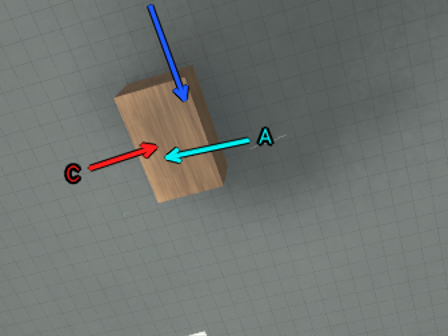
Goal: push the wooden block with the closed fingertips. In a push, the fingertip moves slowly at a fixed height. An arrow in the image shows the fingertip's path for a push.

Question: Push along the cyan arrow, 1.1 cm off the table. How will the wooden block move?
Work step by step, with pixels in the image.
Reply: The push goes from (247, 140) to (167, 157).
In the image, it goes mostly left.
The center of mass is at (175, 134).
The push's line passes below the center of mass.
Pushing left, below the center of mass, turns it clockwise.
Answer: It slides, and turns clockwise by about 45° (seen from above).
